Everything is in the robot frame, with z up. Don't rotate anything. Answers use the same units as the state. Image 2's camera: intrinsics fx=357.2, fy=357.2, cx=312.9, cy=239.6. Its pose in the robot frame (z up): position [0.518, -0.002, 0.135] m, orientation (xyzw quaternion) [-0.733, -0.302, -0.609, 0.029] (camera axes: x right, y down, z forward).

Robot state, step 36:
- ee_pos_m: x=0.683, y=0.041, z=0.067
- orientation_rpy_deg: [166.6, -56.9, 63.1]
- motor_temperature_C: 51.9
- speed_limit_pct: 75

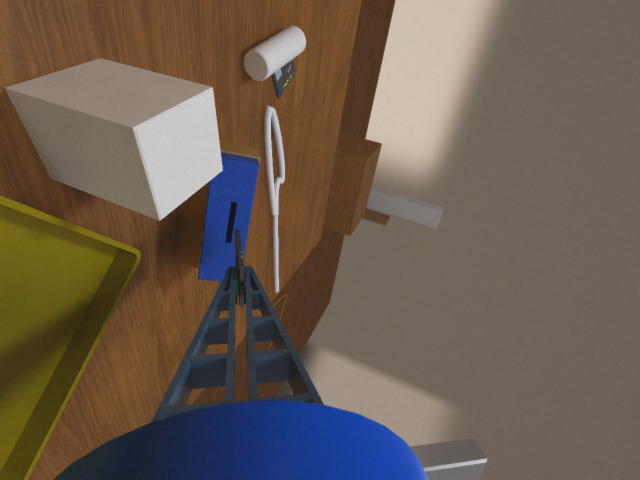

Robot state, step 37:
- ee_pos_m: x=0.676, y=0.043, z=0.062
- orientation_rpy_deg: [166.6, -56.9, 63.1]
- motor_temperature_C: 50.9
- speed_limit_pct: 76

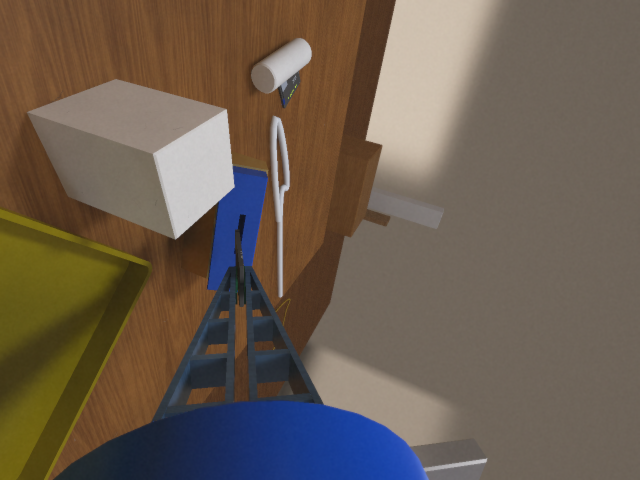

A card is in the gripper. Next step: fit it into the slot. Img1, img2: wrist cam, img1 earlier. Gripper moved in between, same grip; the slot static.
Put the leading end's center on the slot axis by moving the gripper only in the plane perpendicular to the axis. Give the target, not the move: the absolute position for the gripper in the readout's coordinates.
x=0.676, y=0.044, z=0.063
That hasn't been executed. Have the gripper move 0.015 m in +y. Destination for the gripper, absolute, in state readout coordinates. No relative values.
x=0.676, y=0.058, z=0.062
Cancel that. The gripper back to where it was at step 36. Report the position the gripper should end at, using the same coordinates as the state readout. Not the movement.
x=0.683, y=0.041, z=0.067
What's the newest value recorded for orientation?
[166.6, -56.9, 63.1]
